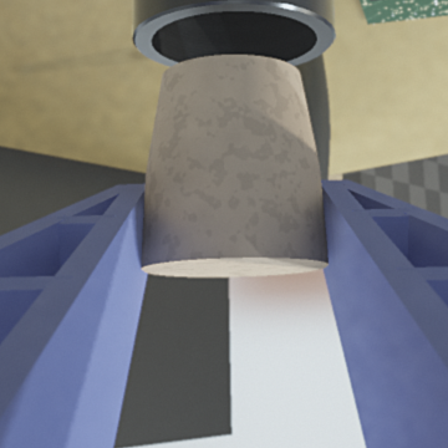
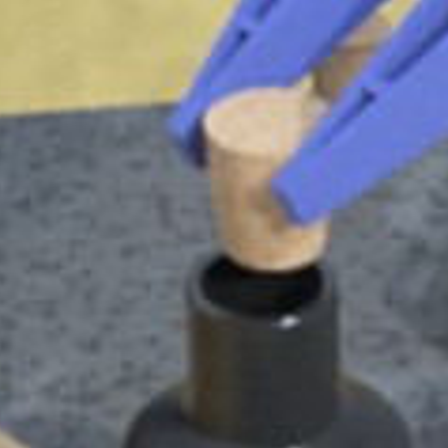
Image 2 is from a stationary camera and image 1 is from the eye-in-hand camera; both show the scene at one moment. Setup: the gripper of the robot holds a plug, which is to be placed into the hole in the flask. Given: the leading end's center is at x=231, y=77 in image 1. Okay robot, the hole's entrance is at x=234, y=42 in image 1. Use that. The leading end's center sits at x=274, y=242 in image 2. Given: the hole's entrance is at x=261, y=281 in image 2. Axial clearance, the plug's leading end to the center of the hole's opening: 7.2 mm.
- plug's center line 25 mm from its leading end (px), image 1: x=234, y=244
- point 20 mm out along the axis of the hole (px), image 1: x=237, y=167
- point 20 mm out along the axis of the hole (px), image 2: x=258, y=196
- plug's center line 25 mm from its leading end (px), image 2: x=270, y=135
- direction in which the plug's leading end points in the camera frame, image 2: [0.05, 0.91, 0.41]
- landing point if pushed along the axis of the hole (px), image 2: x=274, y=272
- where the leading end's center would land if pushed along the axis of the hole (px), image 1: x=230, y=32
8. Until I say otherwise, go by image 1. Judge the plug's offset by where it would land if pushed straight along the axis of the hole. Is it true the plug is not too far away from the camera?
Yes
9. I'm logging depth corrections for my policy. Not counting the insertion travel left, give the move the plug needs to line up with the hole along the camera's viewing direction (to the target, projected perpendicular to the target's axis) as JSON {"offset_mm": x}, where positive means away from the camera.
{"offset_mm": 4.3}
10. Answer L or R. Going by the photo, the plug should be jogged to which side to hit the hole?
R
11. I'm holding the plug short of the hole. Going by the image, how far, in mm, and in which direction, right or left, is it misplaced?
0.6 mm, left
